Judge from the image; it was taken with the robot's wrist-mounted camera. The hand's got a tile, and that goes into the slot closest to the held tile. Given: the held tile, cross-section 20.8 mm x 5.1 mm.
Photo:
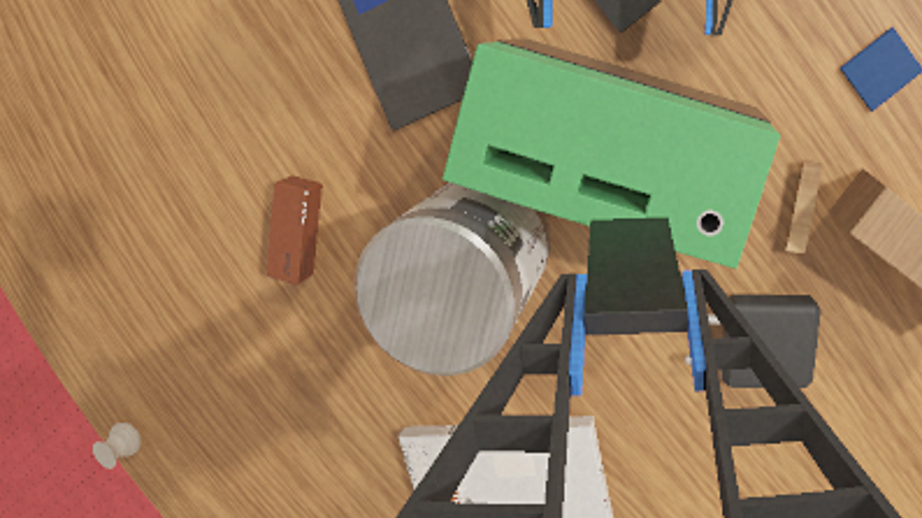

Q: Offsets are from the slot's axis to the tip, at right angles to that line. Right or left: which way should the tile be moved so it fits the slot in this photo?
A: left
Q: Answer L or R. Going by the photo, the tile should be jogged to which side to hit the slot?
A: L
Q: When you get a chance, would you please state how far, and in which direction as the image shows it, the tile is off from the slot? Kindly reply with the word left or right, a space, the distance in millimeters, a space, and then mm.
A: right 7 mm
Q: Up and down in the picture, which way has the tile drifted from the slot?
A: Down
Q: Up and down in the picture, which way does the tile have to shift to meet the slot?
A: Up
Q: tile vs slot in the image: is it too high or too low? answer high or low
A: low
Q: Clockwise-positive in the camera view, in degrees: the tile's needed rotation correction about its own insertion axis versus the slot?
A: 18°
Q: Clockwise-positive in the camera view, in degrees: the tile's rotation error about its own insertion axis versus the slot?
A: -18°
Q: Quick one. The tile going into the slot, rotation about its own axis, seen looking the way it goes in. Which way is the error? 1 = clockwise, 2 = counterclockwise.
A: 2
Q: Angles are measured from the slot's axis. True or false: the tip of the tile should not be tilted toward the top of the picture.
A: True
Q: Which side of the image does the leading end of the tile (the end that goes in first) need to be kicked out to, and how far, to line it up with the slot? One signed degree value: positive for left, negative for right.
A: -5°
